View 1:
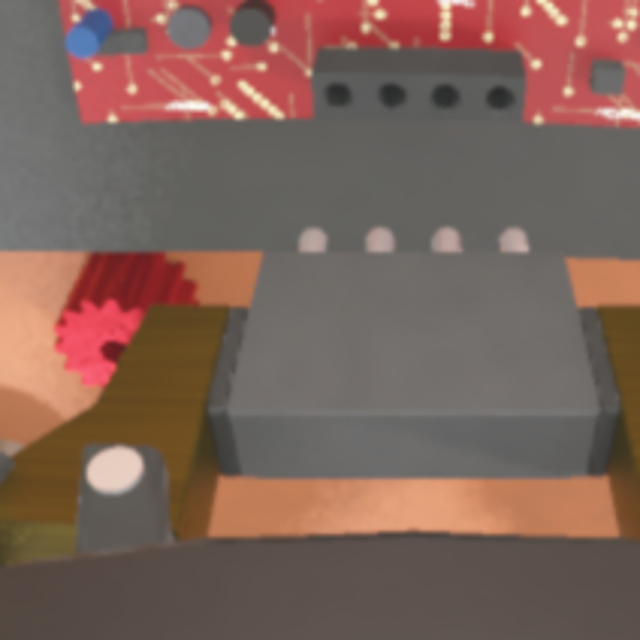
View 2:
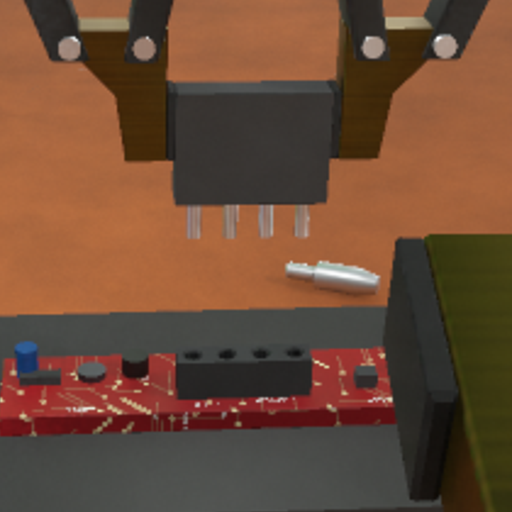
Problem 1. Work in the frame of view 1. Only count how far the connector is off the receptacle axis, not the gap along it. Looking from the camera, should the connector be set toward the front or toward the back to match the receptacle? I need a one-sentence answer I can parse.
It should be set toward the front.
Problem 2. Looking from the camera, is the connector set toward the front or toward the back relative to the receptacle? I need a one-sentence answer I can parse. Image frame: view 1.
It is set toward the back.
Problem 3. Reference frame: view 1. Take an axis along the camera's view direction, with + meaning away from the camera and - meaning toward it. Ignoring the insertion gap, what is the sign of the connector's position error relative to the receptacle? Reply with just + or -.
+
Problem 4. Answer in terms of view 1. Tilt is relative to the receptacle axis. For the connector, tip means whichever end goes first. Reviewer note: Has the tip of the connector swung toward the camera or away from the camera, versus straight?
The tip has swung 2° away from the camera.
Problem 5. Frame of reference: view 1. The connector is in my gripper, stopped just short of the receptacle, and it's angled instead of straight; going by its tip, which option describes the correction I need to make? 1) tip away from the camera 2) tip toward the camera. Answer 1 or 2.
2
